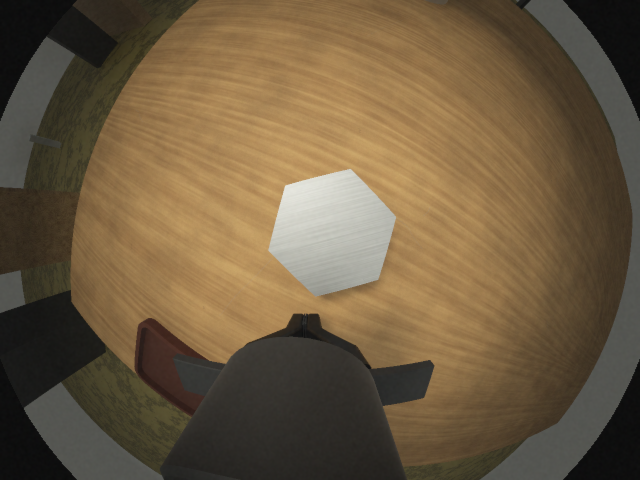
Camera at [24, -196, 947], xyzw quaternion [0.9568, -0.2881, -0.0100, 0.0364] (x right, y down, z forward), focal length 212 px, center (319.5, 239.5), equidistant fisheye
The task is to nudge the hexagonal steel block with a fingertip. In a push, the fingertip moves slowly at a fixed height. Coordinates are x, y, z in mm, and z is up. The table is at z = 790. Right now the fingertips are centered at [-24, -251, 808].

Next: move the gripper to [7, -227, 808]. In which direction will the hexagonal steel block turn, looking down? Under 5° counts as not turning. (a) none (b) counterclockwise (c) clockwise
a

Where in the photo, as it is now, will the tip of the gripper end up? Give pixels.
[323, 277]
